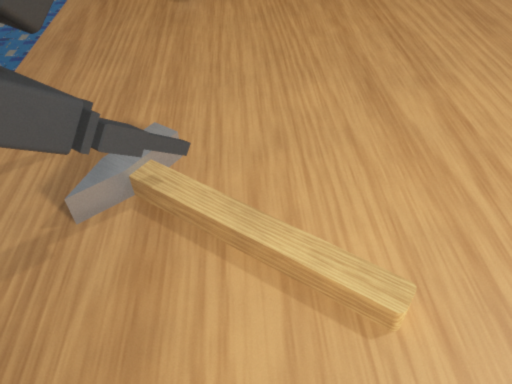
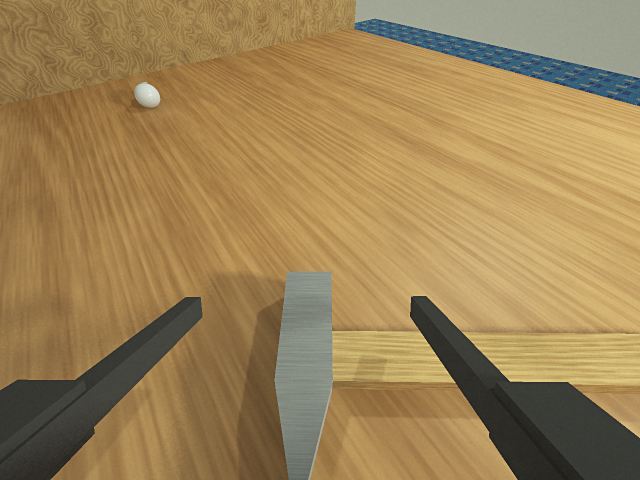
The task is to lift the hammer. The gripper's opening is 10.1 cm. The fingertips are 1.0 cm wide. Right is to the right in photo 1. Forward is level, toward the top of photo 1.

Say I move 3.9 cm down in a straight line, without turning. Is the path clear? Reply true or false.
false
